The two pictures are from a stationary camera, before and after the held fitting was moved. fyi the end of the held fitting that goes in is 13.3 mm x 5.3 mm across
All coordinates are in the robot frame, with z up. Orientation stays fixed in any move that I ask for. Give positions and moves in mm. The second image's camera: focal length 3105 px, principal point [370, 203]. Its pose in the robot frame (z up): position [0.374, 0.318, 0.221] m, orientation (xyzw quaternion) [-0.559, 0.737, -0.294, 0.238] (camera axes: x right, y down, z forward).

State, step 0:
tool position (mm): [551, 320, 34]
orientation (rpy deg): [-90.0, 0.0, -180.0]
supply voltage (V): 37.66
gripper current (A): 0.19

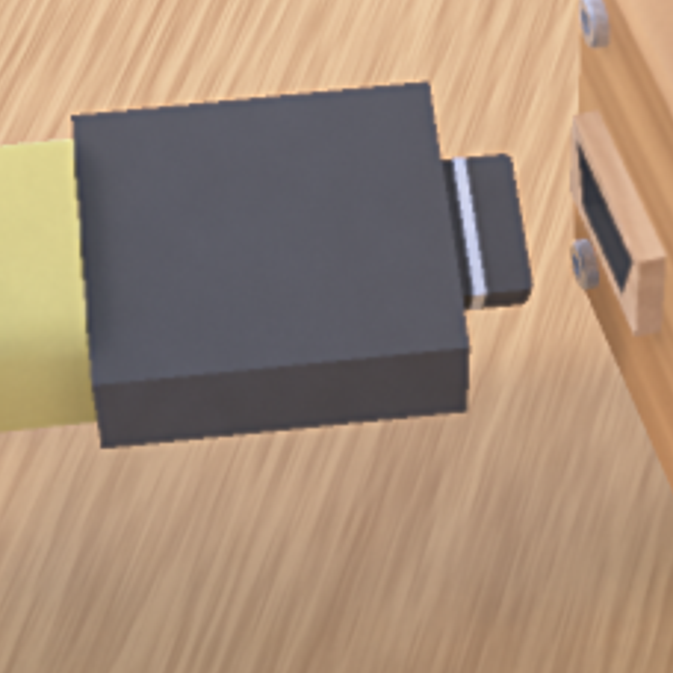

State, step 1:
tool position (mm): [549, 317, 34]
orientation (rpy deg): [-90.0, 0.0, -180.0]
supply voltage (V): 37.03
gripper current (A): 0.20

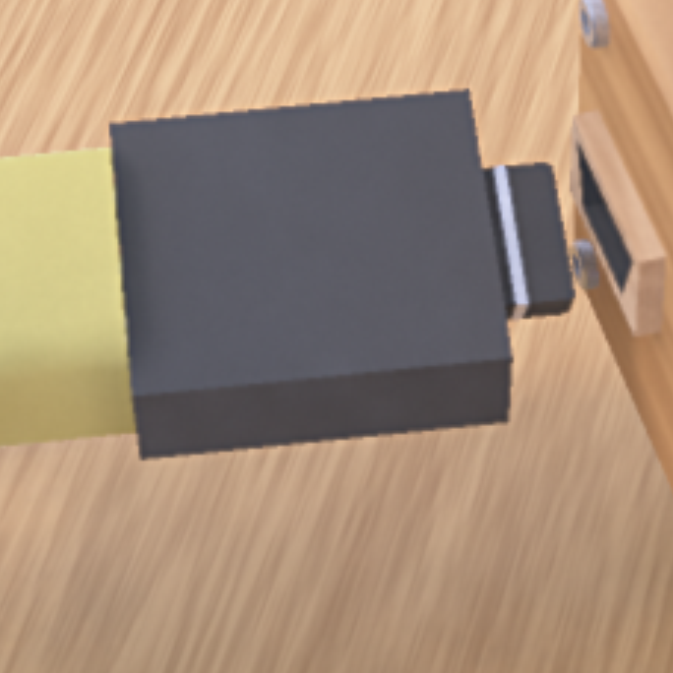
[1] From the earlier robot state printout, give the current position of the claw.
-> [549, 317, 34]
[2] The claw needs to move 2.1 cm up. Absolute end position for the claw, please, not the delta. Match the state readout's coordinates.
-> [549, 317, 55]
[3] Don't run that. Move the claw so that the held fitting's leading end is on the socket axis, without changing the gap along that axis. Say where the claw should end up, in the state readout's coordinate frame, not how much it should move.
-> [546, 317, 39]
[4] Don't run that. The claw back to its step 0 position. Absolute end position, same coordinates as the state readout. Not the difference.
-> [551, 320, 34]
